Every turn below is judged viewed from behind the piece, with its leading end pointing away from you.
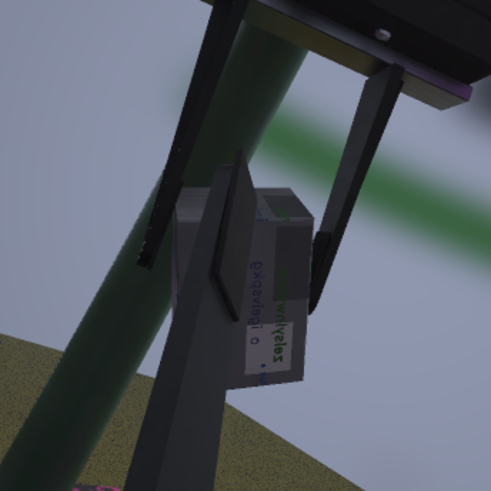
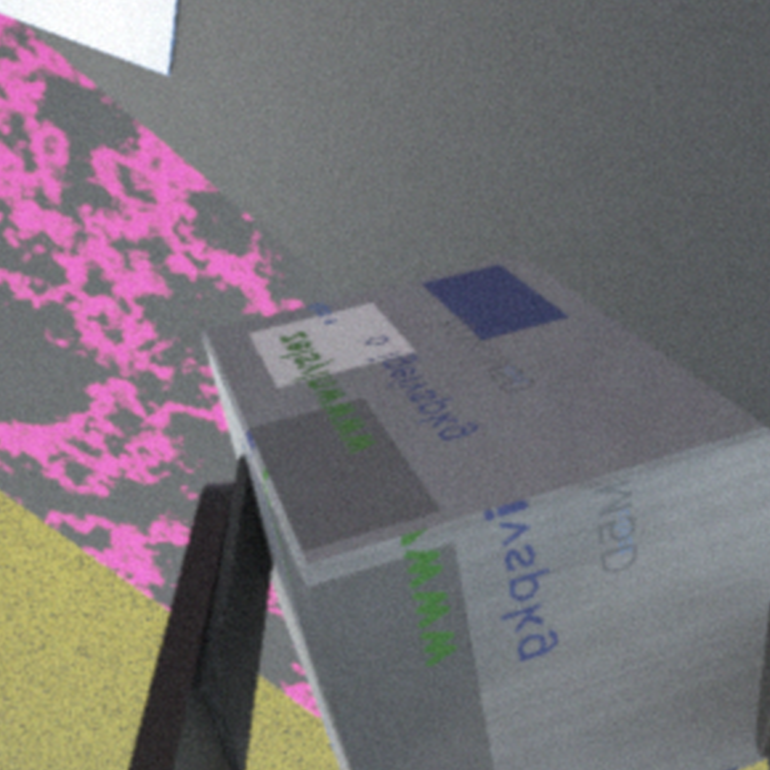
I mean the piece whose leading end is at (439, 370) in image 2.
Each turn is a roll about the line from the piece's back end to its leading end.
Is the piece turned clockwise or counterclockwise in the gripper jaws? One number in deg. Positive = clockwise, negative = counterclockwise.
+19
